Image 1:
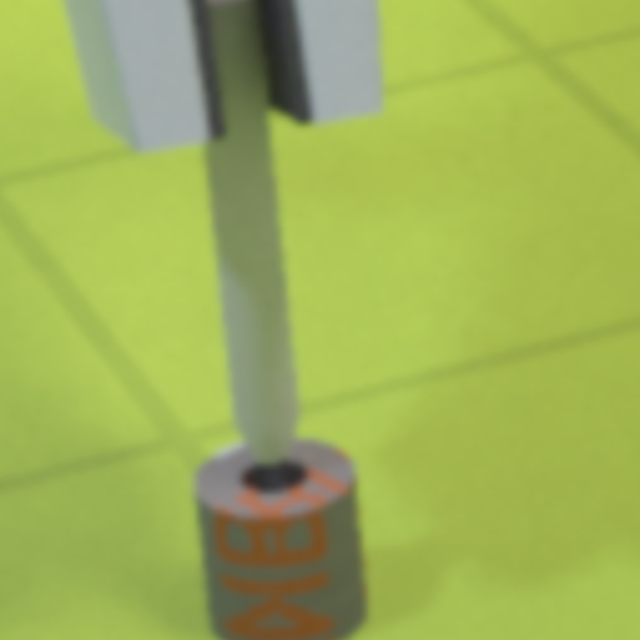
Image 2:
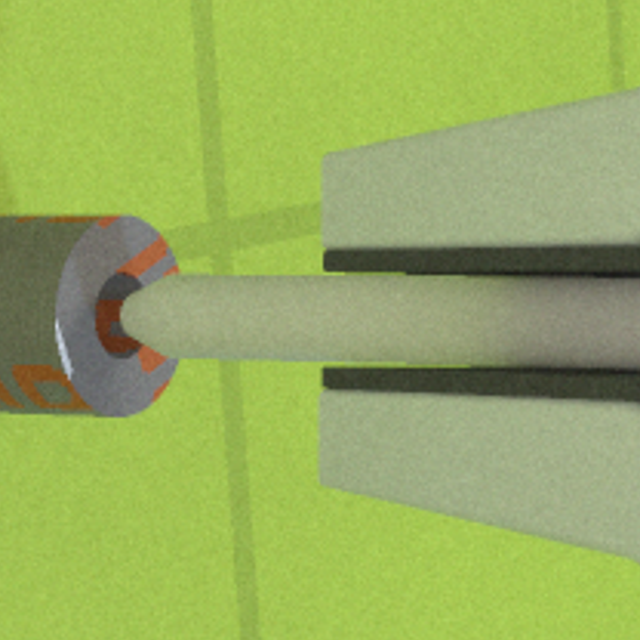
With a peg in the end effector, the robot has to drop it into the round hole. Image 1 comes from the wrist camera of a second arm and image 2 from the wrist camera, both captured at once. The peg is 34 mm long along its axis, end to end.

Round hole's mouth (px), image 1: (274, 476)
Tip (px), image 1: (271, 454)
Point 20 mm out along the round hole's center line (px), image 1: (246, 207)
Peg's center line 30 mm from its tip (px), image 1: (226, 40)
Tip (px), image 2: (134, 315)
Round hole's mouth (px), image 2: (122, 315)
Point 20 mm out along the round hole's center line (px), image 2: (429, 319)
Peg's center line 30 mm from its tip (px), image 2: (610, 322)
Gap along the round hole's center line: 0.0013 m
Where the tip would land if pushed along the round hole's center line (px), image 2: (115, 315)
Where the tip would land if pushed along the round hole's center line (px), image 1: (272, 472)

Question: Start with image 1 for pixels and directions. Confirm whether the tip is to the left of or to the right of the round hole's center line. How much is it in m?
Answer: Left, 0.0001 m

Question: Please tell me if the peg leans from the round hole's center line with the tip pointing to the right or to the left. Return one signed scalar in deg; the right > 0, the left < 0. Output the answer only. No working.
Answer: 0

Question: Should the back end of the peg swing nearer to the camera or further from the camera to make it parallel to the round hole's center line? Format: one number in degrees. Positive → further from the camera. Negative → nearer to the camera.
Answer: -1
